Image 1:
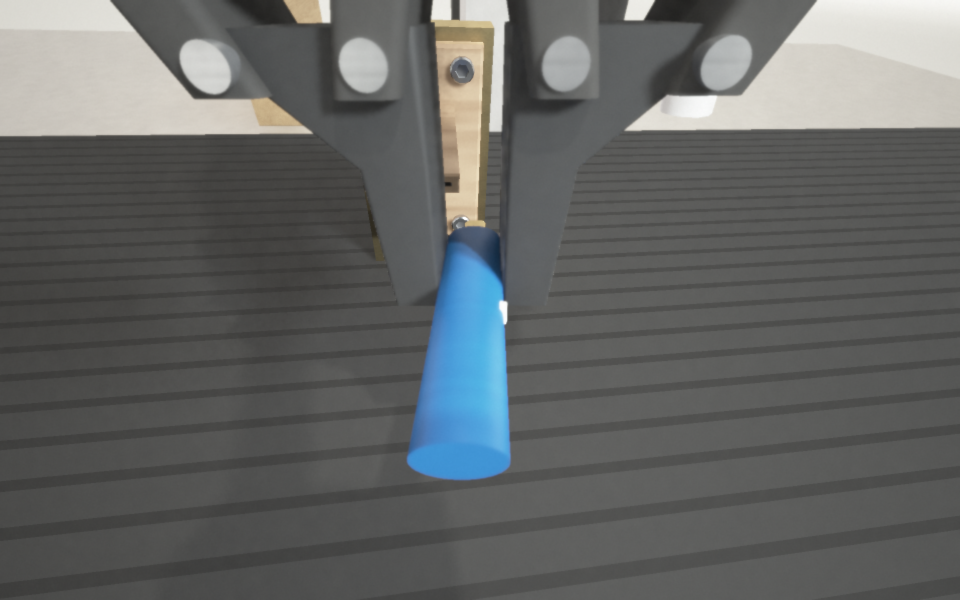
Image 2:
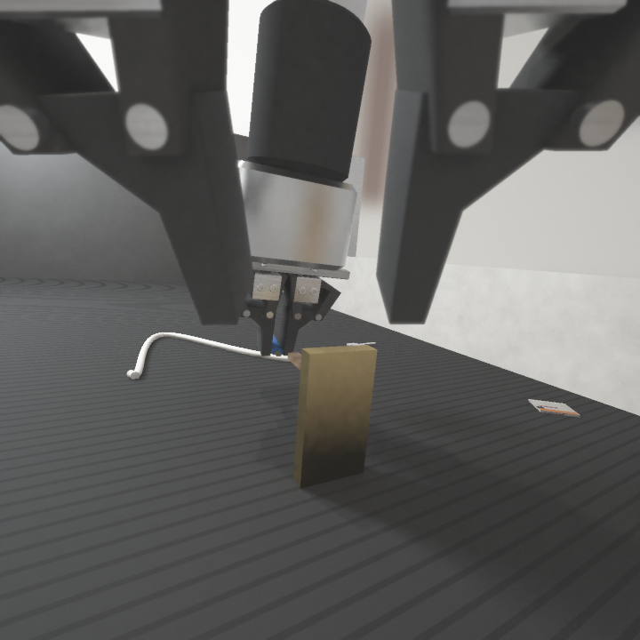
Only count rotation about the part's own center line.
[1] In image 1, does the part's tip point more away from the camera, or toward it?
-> Away
